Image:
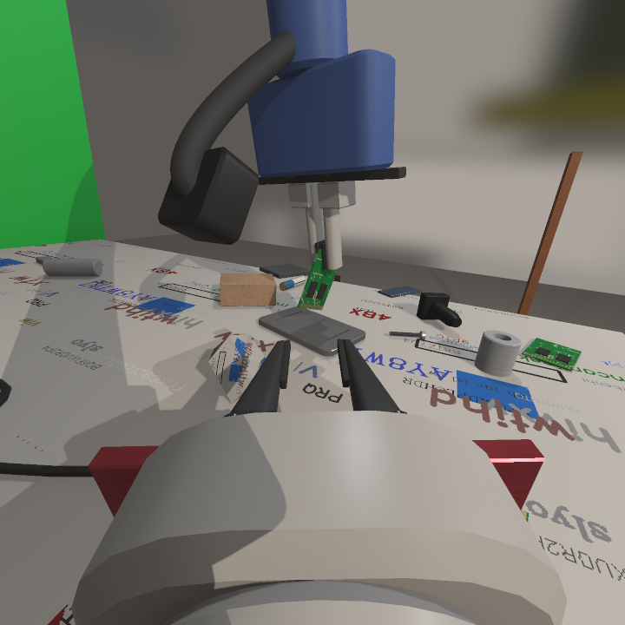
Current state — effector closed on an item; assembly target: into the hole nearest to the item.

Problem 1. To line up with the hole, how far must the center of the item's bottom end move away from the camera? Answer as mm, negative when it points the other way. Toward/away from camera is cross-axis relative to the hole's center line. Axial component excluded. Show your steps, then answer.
Lower end at x=310, y=308, hole at x=311, y=324
Gap along the axis ≈ 15.1 mm
Pushed straight in, it lands at x=308, y=324
Its miss has a component of 0.4 px closer to the camera
Scale that way ≈ 0.45 px/mm
Offset = 0.4 / 0.45 = 0.9 mm
Final answer: 0.9

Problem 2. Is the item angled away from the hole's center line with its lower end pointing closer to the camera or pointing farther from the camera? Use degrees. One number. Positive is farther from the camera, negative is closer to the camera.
-10

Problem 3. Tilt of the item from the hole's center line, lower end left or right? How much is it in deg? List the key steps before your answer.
Lower end at x=310, y=308
30 mm back along its center line: x=322, y=275
If it were straight, that would be at x=312, y=274
The difference has a component of 10.1 px right
At about 1.21 px/mm, that's 10.1 / 1.21 = 8.3 mm
Its back end leans asin(8.3 / 30) = 16° that way, so its lower end points left
Final answer: 16° left
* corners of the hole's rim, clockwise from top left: x=297, y=329, x=323, y=319, x=325, y=320, x=299, y=330
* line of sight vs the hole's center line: 67°
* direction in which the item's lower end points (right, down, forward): [-0.35, 0.92, 0.19]
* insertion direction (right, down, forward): [-0.07, 0.93, 0.36]
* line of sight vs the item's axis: 79°
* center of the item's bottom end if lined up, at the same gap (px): x=313, y=308
